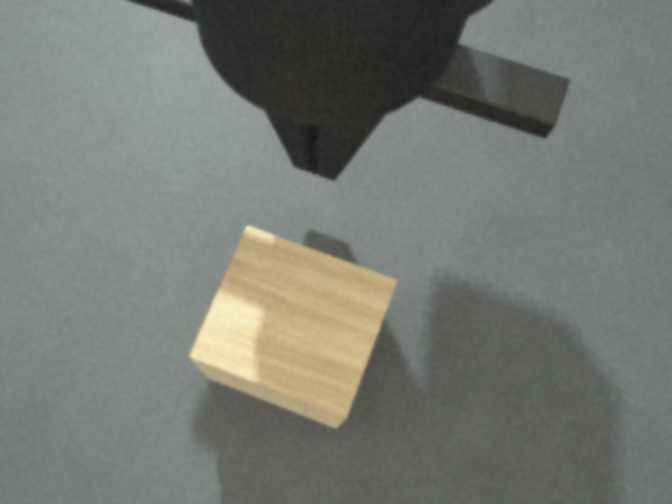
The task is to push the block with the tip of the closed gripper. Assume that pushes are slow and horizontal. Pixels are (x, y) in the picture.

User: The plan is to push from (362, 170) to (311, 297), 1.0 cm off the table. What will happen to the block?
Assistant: It slides along with almost no turn.
